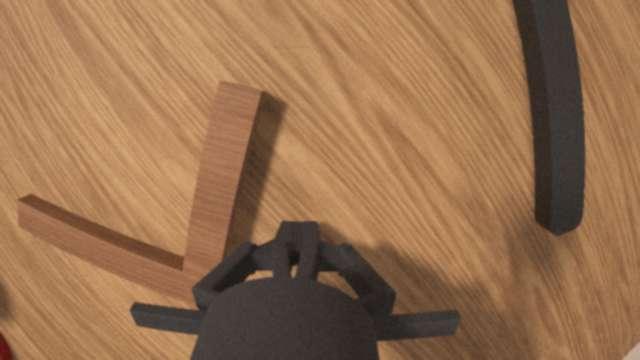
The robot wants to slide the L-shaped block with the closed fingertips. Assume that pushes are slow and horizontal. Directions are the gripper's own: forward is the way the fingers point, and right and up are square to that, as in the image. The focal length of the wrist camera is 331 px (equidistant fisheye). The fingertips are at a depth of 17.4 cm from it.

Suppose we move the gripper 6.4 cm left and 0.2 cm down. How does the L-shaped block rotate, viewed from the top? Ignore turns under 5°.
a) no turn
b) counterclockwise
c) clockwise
a

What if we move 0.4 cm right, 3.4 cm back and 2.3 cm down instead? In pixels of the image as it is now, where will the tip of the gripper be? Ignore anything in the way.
(305, 304)

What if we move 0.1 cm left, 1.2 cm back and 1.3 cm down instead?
(296, 262)
